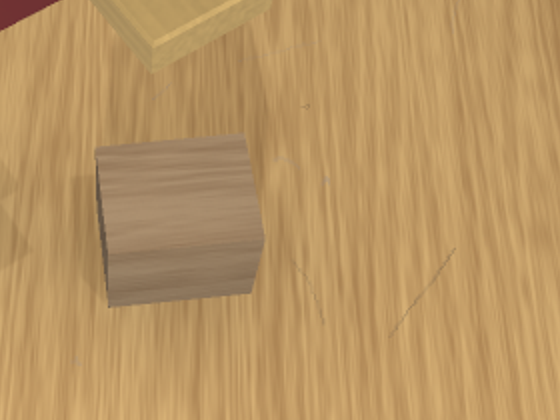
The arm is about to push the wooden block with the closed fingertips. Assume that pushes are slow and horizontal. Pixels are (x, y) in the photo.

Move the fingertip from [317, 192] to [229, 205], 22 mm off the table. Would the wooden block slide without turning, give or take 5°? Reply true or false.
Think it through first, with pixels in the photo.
In the photo, it goes mostly left.
The center of mass is at [175, 222]. Projected to the push's height, it's at [176, 211].
The push's line passes through the center of mass.
Pushing left, through the center of mass, slides it with almost no turn.
Answer: true
